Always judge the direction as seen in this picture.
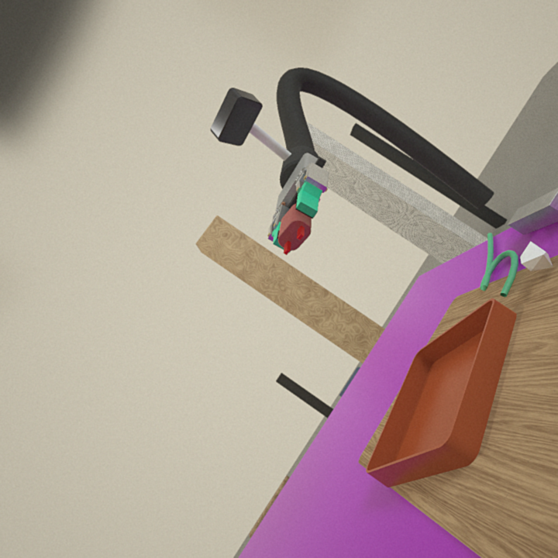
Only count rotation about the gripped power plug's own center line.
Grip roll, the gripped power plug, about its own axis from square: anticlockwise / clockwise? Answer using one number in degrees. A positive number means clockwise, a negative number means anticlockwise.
7
